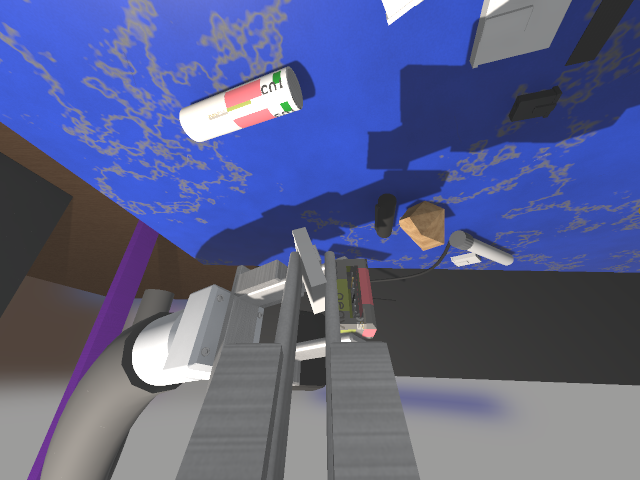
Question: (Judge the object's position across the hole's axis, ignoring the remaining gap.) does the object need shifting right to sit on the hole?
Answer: yes
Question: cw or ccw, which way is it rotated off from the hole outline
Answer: ccw
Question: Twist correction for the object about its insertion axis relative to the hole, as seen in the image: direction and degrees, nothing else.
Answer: clockwise 19°
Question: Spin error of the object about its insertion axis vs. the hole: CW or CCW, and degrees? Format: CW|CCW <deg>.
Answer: CCW 19
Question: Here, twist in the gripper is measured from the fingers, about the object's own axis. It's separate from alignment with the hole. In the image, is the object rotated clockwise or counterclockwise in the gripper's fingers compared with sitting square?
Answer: counterclockwise
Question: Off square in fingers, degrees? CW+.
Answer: -19°
